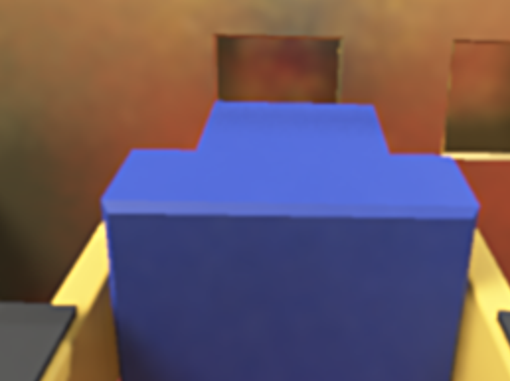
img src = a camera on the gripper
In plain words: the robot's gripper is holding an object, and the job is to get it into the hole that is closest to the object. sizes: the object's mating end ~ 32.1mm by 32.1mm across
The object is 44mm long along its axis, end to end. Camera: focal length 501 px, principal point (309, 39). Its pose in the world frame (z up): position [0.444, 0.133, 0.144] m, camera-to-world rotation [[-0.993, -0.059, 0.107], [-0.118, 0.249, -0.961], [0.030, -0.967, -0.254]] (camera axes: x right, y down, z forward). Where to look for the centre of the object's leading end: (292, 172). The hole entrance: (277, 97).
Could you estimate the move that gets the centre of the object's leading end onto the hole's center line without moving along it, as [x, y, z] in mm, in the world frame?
[4.7, 0.6, 4.0]
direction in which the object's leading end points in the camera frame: [-0.02, -0.29, 0.96]
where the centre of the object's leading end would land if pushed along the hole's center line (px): (294, 111)

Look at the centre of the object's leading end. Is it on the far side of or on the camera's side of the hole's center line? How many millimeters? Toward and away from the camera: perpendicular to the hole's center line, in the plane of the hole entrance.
far side, 4 mm

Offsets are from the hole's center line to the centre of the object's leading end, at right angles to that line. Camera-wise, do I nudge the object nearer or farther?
nearer

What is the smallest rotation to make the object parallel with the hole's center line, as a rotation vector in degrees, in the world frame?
[2, 0, 0]

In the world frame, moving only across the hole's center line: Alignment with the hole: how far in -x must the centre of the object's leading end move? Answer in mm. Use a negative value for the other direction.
-5

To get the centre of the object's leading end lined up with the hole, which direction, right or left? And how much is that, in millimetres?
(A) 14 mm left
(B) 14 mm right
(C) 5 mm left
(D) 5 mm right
C

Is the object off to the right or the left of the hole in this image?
The right
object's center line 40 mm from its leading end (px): (288, 332)

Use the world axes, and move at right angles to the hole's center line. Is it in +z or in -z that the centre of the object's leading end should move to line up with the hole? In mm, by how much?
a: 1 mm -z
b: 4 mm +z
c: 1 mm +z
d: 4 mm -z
b

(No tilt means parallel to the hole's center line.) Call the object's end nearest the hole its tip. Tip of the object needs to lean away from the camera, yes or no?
Yes

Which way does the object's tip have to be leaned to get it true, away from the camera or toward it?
Away
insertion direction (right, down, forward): [-0.02, -0.25, 0.97]

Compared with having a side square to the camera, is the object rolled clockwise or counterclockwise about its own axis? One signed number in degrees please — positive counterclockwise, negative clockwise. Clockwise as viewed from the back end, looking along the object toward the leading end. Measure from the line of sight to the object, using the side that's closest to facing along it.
0
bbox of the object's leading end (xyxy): [215, 101, 372, 236]
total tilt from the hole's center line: 2°
